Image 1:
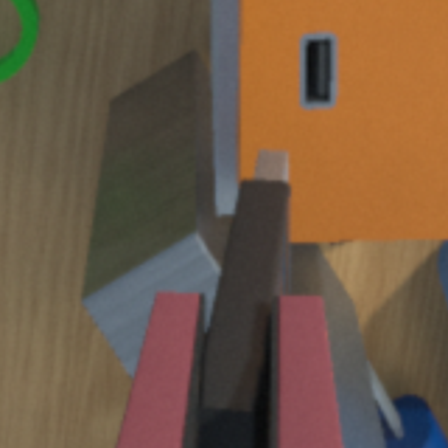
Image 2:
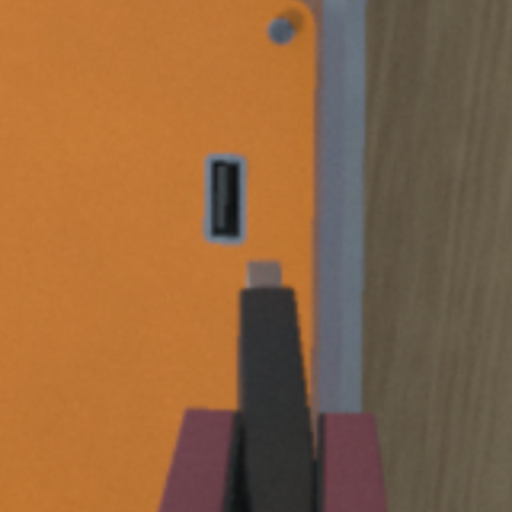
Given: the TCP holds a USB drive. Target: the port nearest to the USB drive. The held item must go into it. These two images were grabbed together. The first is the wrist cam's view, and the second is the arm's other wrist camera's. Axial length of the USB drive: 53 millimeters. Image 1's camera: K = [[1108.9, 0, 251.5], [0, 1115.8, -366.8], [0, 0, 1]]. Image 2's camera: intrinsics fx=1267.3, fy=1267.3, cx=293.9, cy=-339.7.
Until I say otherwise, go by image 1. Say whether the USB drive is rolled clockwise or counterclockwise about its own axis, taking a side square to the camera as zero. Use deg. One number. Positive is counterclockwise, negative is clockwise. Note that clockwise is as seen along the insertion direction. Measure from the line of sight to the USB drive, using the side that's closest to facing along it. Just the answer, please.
+9
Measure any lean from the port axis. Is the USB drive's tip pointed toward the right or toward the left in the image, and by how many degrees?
Toward the right, 9°
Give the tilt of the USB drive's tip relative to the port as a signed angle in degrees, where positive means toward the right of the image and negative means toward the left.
+9°
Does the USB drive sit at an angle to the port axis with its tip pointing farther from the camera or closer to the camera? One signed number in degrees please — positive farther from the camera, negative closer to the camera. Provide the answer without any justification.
+3
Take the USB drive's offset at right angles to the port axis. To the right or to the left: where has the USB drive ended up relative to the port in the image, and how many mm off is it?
To the left, 11 mm
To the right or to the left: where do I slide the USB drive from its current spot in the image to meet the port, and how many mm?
To the right, 11 mm
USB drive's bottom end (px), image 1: (273, 188)
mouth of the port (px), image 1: (318, 71)
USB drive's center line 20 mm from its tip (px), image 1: (259, 271)
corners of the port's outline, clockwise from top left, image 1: (305, 38), (331, 38), (330, 103), (305, 103)
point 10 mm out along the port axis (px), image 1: (324, 98)
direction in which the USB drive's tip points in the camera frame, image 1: [0.11, -0.06, 0.99]
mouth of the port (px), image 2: (225, 198)
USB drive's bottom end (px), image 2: (262, 305)
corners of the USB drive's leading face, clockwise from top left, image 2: (246, 260), (280, 259), (279, 350), (245, 351)
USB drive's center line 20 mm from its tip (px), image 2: (268, 390)
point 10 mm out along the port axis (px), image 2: (214, 224)
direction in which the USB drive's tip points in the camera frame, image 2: [-0.06, 0.01, 1.00]
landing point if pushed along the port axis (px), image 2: (292, 199)
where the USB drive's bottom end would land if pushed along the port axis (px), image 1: (258, 74)
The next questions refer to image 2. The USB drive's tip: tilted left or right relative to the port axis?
left
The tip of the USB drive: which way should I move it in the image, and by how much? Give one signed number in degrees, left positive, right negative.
-9°
